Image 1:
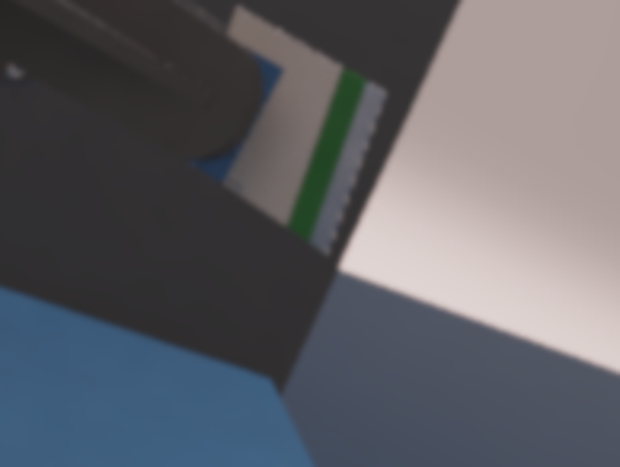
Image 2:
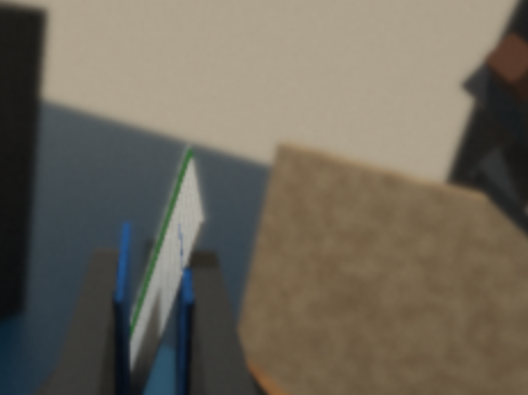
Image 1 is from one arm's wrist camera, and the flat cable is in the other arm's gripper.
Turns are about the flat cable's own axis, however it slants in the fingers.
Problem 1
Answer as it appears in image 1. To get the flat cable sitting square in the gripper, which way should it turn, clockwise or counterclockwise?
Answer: clockwise
